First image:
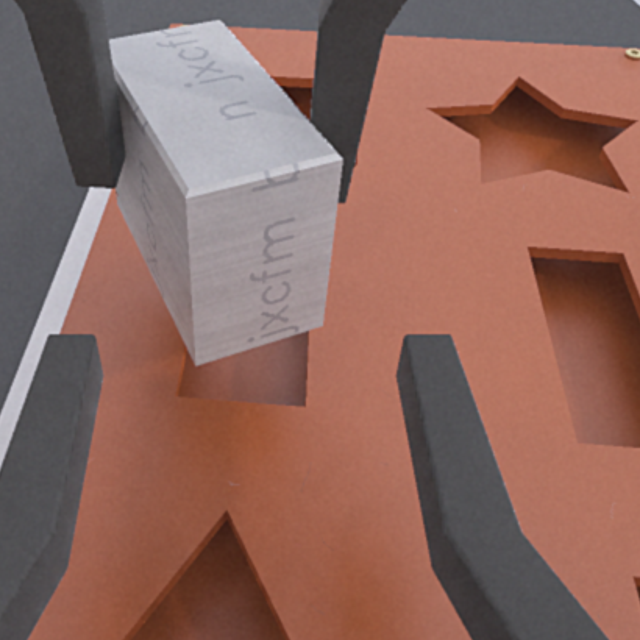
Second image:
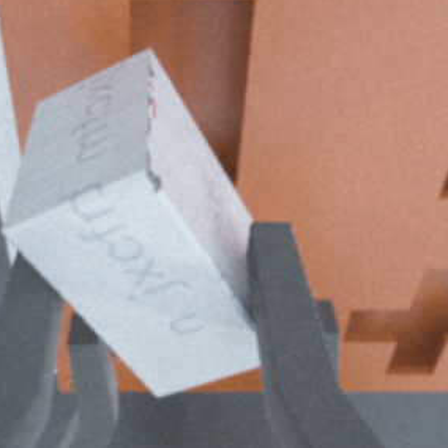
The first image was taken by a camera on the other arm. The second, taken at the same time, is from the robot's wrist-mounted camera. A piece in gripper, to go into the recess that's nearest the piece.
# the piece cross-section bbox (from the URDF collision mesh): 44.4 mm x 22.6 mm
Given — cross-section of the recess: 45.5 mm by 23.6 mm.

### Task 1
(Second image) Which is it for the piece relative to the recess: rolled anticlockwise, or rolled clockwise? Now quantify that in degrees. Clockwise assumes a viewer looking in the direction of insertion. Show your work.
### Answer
Across its leading end, its midline runs from [106, 185] to [203, 144]
Matched to the recess, that would run from [98, 165] to [209, 165]
So it's rolled about 28° anticlockwise
Answer: Anticlockwise, 28 degrees
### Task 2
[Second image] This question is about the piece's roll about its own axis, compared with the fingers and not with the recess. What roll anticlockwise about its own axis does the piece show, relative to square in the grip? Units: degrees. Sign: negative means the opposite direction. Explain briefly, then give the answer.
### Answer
Across its leading end, its midline runs from [106, 185] to [203, 144]
Square in the fingers, that would run from [98, 165] to [209, 165]
So it's rolled about 28° anticlockwise
Answer: 28
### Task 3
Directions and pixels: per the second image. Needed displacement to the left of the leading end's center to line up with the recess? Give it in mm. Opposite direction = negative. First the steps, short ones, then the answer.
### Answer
Leading end at [153, 165], recess at [188, 103]
Gap along the axis ≈ 16.1 mm
Pushed straight in, it lands at [154, 120]
Its miss has a component of 34.7 px to the left
Scale that way ≈ 4.78 px/mm
Offset = 34.7 / 4.78 = 7.3 mm
Answer: -7.3
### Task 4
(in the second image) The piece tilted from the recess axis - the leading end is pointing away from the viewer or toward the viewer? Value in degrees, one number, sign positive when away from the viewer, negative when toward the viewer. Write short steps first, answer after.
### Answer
Leading end at [153, 165]
30 mm back along its center line: [153, 281]
If it were straight, that would be at [153, 281]
The difference has a component of 0.0 px away from the viewer
At about 4.44 px/mm, that's 0.0 / 4.44 = 0.0 mm
Its rear end leans asin(0.0 / 30) = 0° that way
Answer: 0
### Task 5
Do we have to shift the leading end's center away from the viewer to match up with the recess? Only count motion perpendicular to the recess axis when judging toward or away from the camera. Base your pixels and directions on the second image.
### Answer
No
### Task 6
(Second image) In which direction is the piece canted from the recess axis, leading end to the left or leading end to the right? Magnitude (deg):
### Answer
0 degrees
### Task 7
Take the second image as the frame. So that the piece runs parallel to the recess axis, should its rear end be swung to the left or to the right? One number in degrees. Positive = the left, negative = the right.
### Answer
0
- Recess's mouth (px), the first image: [251, 310]
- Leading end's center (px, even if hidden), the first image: [211, 263]
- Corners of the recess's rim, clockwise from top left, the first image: [207, 233], [313, 240], [305, 407], [175, 396]
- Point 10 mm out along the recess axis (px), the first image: [252, 274]
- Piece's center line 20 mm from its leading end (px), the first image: [209, 173]
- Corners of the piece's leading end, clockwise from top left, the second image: [43, 102], [148, 51], [249, 219], [158, 254]
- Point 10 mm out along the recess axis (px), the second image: [190, 130]
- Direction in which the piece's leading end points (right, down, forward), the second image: [0.00, -0.63, 0.78]
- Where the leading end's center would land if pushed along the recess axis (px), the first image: [213, 322]
